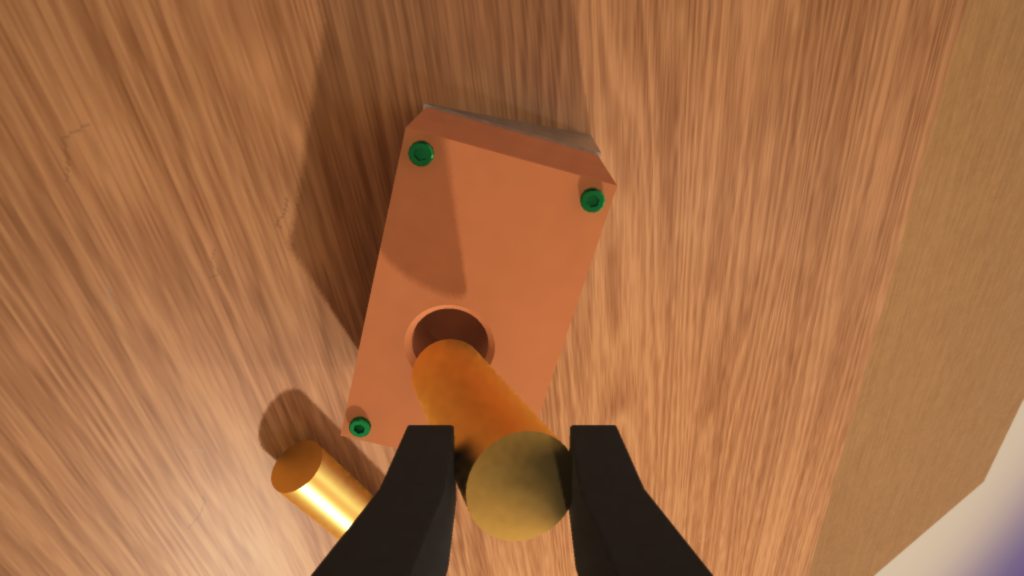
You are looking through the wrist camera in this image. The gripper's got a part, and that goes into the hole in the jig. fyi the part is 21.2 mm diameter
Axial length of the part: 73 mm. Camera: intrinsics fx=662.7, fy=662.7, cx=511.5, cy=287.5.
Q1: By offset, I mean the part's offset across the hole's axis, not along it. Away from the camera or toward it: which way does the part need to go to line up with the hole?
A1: toward
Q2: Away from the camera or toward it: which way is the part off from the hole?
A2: away
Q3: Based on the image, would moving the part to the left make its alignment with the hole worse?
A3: No
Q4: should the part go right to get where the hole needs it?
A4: no
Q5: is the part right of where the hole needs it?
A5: yes
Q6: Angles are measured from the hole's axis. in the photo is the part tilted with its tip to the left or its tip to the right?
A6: left
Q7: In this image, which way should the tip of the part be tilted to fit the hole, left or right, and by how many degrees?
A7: Right, 13 degrees
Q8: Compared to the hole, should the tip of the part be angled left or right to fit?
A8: Right.
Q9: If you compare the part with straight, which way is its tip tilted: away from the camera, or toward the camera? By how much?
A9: Away from the camera, 16 degrees
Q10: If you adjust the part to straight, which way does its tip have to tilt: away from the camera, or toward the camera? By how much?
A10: Toward the camera, 16 degrees
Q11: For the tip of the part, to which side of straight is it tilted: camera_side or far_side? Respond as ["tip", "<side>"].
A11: ["tip", "far_side"]
